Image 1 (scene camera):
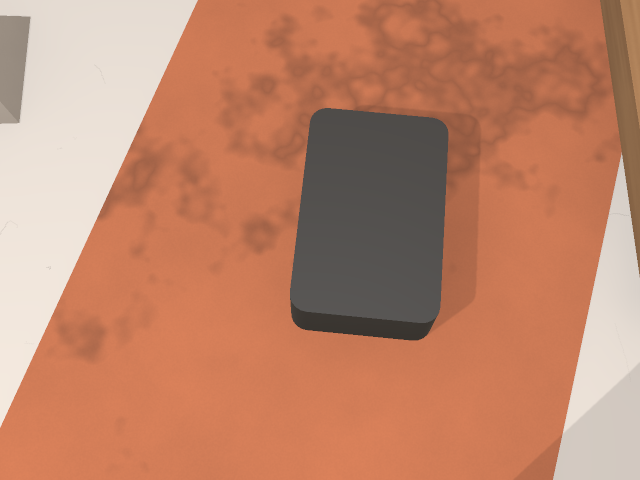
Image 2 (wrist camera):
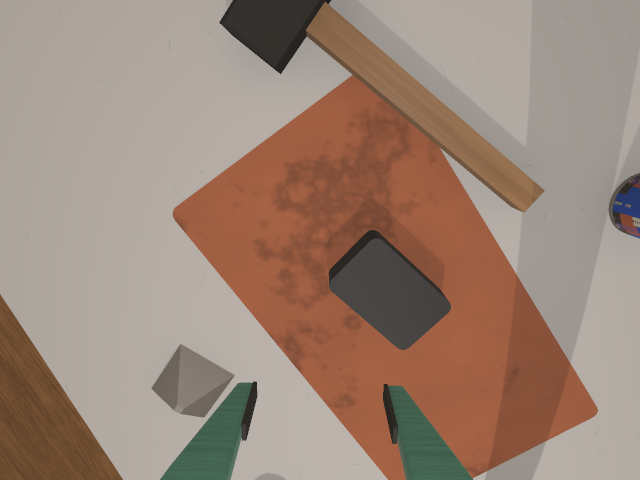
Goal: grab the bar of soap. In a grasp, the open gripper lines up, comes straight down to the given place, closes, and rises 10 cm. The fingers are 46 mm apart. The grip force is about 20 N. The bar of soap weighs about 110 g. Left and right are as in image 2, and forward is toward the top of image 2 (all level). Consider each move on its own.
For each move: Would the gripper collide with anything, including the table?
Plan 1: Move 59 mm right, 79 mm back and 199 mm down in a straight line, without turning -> Yes
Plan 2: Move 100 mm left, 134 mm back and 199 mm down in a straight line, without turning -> Yes
